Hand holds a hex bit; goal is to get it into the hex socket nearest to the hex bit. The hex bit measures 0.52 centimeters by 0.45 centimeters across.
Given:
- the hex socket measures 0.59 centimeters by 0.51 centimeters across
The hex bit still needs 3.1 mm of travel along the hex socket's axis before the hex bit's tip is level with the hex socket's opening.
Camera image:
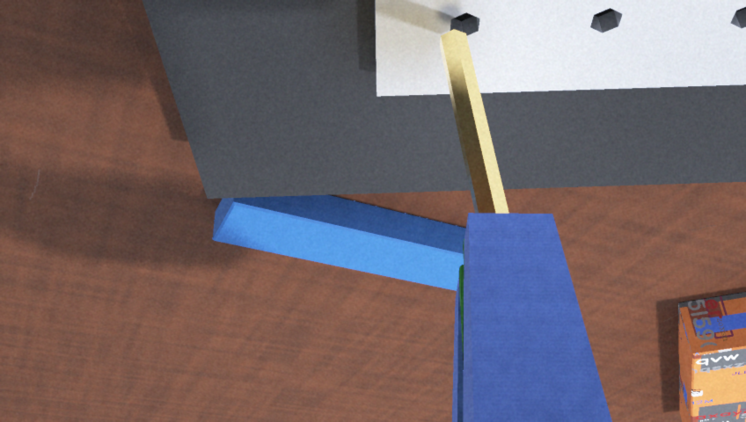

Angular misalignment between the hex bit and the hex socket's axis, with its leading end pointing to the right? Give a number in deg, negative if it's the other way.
-4.1
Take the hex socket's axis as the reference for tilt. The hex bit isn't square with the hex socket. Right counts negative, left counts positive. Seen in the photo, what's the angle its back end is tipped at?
-4.1°
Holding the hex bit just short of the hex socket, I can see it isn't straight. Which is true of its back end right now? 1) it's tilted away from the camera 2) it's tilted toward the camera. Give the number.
1
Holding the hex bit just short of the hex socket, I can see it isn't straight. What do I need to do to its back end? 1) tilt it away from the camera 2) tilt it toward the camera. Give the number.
2
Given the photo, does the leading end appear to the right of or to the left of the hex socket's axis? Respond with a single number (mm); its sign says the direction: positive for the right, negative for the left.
-2.5
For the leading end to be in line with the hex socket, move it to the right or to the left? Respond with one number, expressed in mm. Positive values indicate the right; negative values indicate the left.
2.5
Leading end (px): x=452, y=38
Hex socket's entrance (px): x=464, y=25
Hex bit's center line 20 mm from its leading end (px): x=472, y=127
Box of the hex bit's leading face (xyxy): [439, 28, 465, 48]
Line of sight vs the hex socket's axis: 43.3°
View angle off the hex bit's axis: 46.4°
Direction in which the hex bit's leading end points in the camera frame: [-0.10, -0.84, 0.54]
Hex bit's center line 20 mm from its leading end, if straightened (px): x=463, y=125
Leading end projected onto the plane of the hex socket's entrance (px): x=451, y=26
